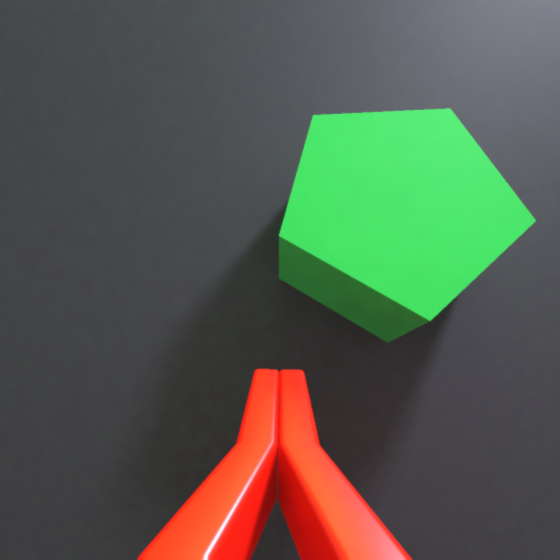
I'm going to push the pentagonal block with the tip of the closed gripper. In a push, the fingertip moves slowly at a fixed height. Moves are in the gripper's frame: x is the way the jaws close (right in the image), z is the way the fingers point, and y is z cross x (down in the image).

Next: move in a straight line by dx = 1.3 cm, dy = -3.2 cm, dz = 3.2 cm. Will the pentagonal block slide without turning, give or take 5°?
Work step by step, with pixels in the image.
The push goes from (278, 398) to (322, 248).
In the image, it goes mostly up.
The center of mass is at (383, 221).
The push's line passes left of the center of mass.
Pushing up, left of the center of mass, turns it clockwise.
Answer: No.
